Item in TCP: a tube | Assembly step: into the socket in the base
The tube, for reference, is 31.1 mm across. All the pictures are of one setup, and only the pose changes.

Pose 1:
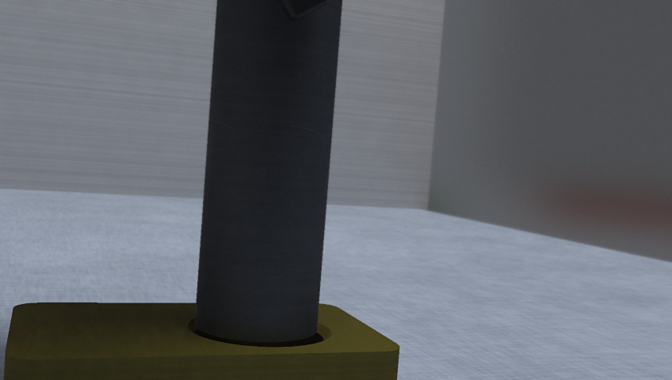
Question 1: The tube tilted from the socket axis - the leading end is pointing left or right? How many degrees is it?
0°

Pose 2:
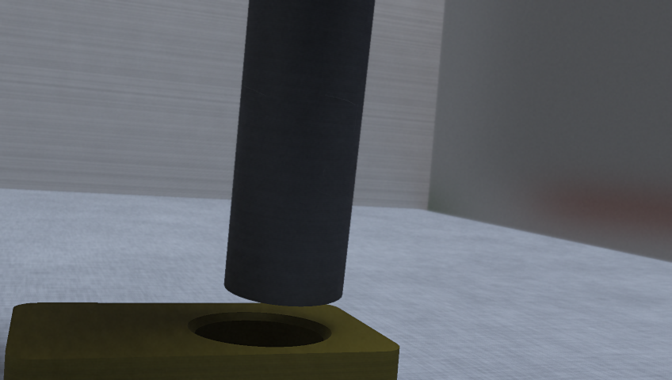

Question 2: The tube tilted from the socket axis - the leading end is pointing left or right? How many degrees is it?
1° left

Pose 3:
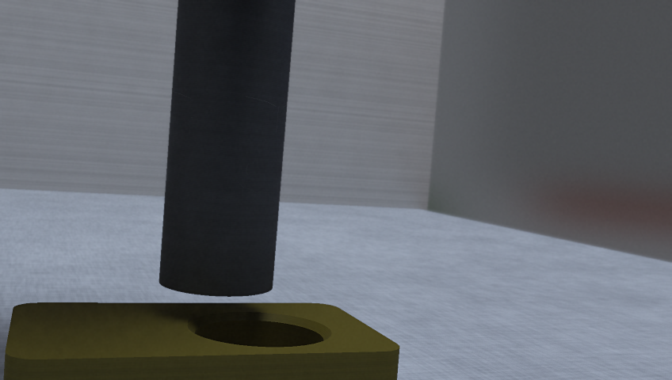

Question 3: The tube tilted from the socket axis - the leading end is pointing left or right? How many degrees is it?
0°

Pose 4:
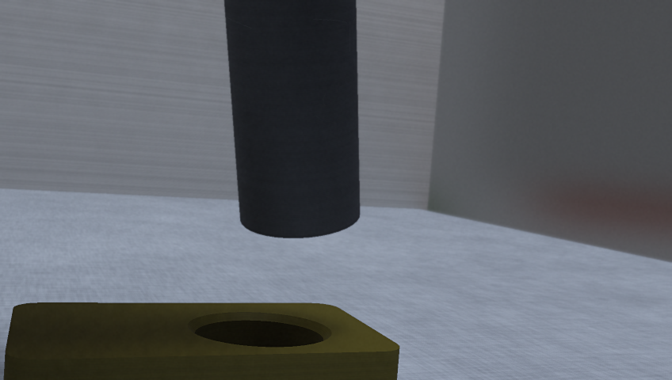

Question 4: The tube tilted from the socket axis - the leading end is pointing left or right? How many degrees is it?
7° right

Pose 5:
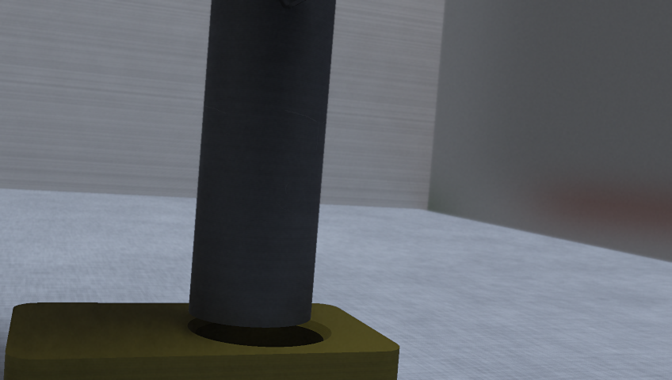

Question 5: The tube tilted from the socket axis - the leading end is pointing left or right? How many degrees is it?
0°

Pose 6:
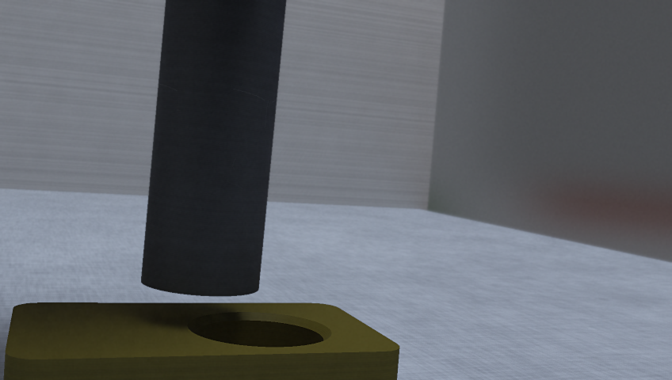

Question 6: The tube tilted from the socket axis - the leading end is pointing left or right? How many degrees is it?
1° left

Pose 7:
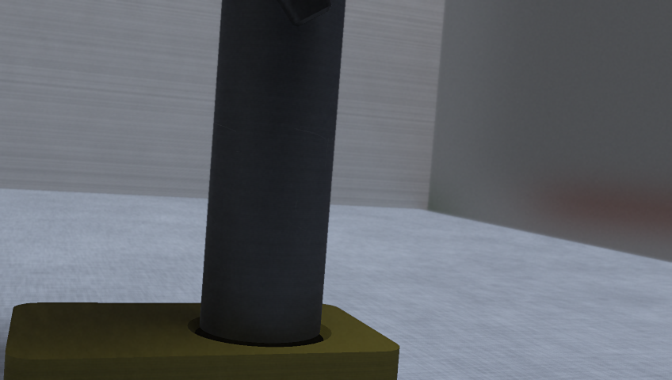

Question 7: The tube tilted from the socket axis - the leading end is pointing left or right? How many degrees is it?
0°

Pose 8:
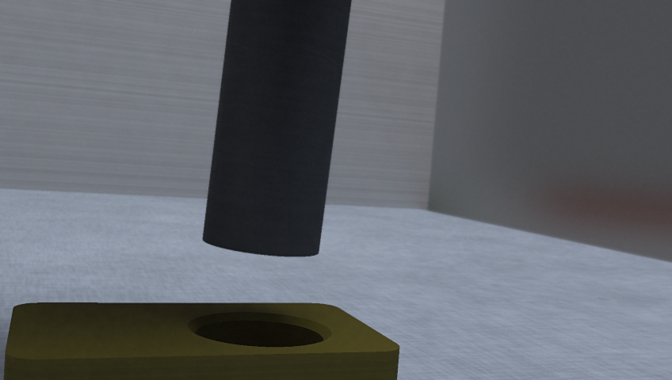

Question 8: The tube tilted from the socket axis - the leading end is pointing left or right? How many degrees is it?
3° left
